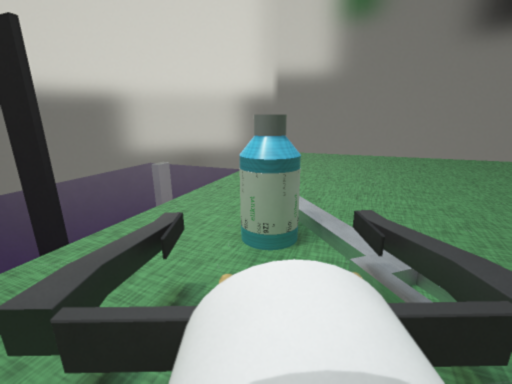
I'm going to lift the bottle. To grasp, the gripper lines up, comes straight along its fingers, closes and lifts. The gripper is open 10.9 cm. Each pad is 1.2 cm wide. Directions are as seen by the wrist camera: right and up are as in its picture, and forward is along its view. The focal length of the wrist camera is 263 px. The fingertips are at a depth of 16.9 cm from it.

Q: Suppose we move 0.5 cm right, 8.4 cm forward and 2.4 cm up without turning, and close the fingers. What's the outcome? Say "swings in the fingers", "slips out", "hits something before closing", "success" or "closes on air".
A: success

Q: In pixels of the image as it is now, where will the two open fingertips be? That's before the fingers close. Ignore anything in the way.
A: (213, 186) and (326, 185)

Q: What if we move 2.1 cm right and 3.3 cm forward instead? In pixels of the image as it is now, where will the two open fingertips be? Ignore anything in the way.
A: (223, 216) and (365, 214)

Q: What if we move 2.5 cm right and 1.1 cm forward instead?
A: (224, 219) and (383, 217)
